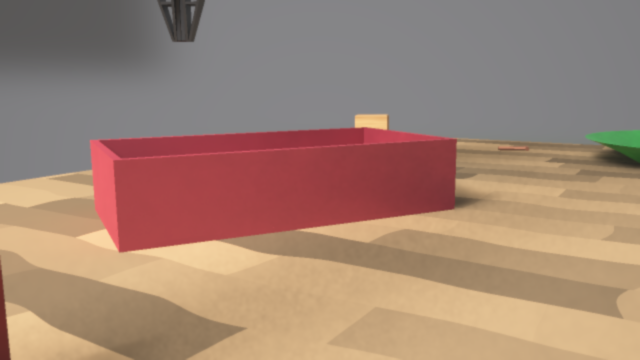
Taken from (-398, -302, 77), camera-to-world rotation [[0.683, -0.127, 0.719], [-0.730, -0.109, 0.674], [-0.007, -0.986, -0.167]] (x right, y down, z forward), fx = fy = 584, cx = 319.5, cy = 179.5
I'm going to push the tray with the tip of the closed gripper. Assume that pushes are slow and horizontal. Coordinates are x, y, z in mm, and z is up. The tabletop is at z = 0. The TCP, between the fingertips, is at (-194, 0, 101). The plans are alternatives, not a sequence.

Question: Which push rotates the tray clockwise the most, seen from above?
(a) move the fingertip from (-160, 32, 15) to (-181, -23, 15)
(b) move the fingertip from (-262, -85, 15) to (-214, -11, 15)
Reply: (b)

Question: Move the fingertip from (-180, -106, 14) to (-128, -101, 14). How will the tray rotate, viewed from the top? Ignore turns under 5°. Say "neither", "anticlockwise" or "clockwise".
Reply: anticlockwise

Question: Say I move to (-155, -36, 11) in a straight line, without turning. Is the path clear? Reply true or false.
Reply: true

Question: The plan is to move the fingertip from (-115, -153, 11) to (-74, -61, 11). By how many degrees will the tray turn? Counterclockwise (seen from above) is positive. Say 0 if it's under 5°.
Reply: 32

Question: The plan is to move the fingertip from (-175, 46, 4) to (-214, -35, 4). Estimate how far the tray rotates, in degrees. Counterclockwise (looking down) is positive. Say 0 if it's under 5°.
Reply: 37

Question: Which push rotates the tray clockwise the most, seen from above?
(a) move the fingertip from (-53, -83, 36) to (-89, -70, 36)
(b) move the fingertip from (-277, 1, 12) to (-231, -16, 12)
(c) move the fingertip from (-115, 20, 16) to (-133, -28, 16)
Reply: (c)
